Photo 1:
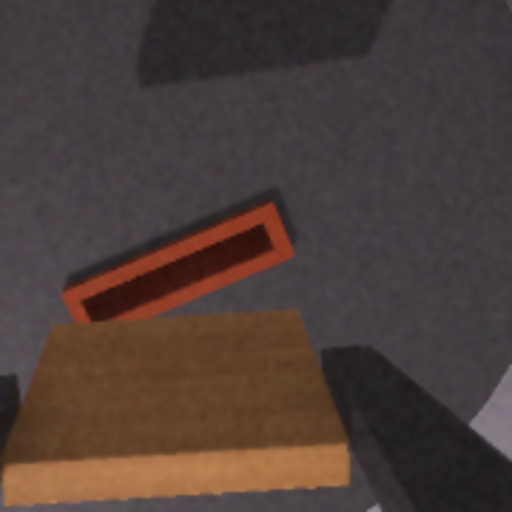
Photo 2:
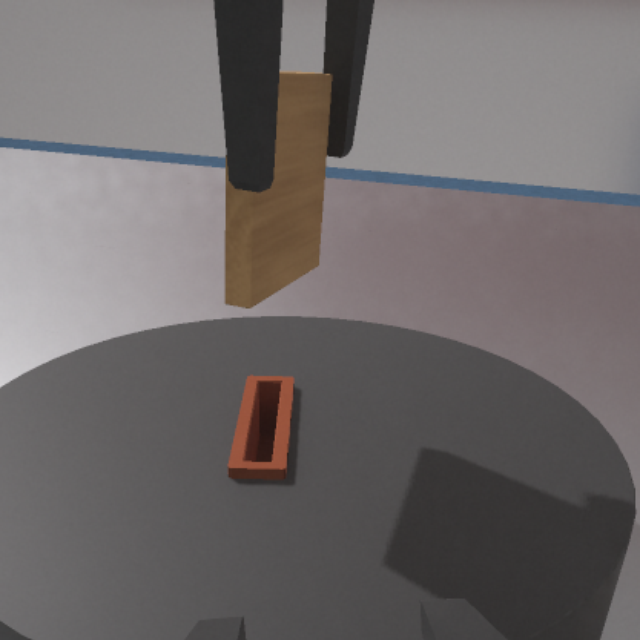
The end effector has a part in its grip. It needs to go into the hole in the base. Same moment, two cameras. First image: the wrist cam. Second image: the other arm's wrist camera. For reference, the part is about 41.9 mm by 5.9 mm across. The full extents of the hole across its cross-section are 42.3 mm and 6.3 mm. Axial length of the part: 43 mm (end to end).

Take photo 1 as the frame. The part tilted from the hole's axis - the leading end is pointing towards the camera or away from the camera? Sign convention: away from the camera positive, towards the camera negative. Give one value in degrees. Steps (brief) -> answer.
If it were straight, the part would be seen about 25° from end-on
It's seen about 23° from end-on
Its rear end leans 25 - 23 = 2° towards the camera, so its leading end points away from the camera
Answer: +2
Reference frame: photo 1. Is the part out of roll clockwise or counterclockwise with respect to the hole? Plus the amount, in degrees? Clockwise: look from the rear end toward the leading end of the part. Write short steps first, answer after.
Across its leading end, its midline runs from (54, 340) to (297, 324)
Matched to the hole, that would run from (65, 376) to (289, 286)
So it's rolled about 19° clockwise
Answer: clockwise, 19°
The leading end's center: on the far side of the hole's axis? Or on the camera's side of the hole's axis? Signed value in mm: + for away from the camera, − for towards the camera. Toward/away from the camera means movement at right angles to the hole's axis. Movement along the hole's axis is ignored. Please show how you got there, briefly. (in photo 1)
Photo 1: leading end at (175, 332), hole at (178, 274)
Photo 2: leading end at (276, 283), hole at (264, 417)
Let g be the gap along the axis, d the offset away from photo 1's camera, and s the offset to the right in photo 1
s ≈ -2.2 mm
In photo 1 it looks 9.6 mm out along the axis: 0.36 g + 0.93 d + 0.02 s = 9.6
In photo 2 it looks 30.7 mm out along the axis: 0.88 g + 0.16 d - 0.44 s = 30.7
Solving: g = 34.3 mm, d = -2.9 mm
Answer: -2.9
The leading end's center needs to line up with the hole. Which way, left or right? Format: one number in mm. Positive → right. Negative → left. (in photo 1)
+2.2
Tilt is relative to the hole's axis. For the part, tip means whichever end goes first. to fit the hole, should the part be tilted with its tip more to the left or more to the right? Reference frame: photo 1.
left
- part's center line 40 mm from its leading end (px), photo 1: (174, 460)
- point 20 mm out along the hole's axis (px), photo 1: (184, 311)
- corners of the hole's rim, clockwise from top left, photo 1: (81, 300), (264, 222), (275, 248), (93, 325)
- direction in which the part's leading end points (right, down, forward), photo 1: [0.01, -0.24, 0.97]
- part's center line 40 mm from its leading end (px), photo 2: (284, 89)
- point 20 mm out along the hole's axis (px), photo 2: (263, 342)
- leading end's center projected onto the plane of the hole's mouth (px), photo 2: (277, 414)
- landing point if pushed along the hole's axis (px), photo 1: (165, 264)
